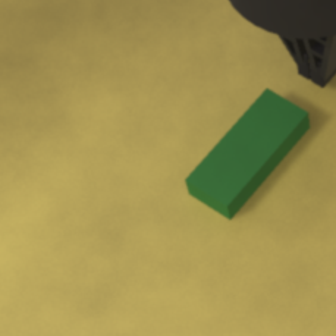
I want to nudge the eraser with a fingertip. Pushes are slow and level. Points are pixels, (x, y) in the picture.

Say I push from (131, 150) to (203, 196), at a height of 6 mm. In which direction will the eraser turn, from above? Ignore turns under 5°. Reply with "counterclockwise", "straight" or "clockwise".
counterclockwise
